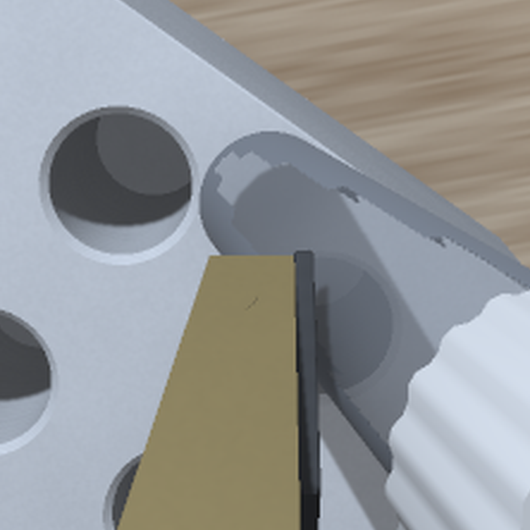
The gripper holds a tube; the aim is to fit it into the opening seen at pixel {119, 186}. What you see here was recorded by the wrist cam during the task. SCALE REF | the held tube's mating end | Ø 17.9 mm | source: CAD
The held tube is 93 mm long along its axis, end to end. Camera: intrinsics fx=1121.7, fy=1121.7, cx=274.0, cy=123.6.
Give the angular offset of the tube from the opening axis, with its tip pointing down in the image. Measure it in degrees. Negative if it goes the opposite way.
0
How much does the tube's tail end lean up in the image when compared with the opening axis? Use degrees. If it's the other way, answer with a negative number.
0
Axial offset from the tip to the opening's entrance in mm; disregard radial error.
Hard to tell when looking along the axis: about 0 to 7 mm. A side view would settle it.
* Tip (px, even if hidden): x=266, y=199
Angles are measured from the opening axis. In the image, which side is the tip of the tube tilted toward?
Left
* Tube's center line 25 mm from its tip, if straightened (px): x=264, y=246
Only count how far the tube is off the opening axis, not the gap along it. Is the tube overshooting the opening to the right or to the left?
right
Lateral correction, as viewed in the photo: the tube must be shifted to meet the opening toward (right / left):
Left
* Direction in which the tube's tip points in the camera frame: [-0.23, -0.13, 0.96]
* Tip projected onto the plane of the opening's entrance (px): x=266, y=192
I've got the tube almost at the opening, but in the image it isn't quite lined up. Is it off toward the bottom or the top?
bottom
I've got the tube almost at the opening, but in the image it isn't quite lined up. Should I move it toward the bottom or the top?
top
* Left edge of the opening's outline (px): x=47, y=186
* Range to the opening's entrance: 14.9 cm
